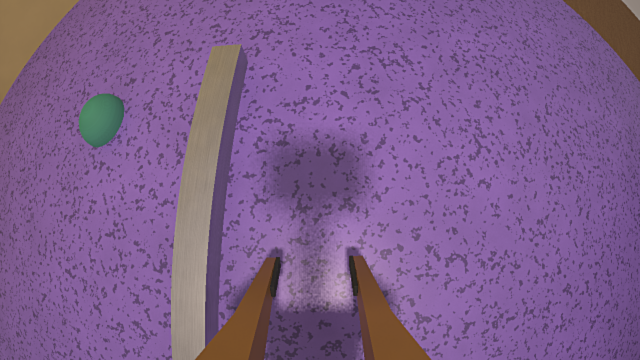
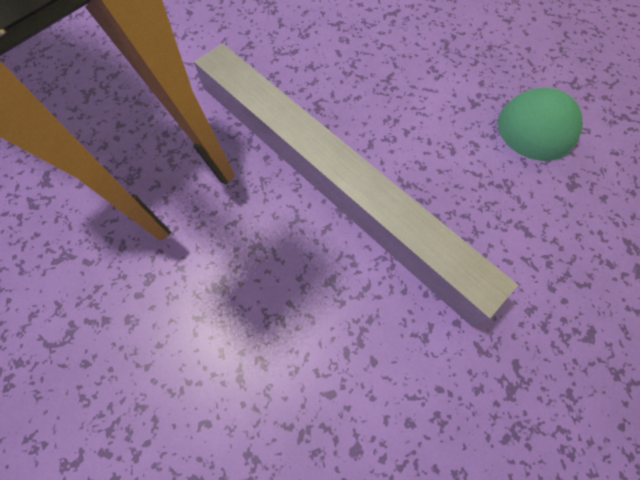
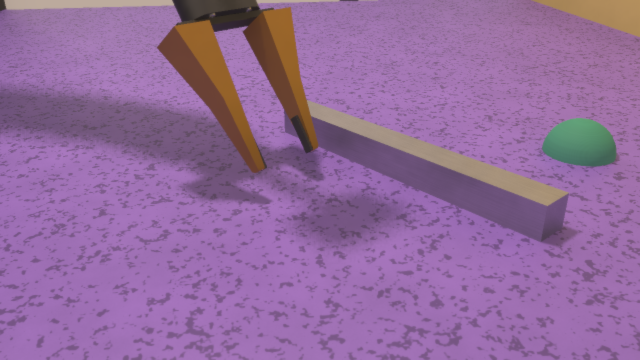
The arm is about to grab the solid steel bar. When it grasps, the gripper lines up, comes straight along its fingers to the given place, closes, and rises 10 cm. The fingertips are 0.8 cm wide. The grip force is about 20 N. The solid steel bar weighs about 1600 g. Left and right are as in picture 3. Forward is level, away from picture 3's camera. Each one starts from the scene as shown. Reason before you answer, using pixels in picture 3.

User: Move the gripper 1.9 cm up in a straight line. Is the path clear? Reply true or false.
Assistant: Path of the gripper's tip: (287, 160) to (286, 136)
Height above the table: 2.4 cm to 4.3 cm
Nothing is in the way.
Answer: true

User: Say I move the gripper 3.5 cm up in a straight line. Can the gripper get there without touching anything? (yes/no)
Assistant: Path of the gripper's tip: (287, 160) to (285, 116)
Height above the table: 2.4 cm to 5.9 cm
Nothing is in the way.
Answer: yes
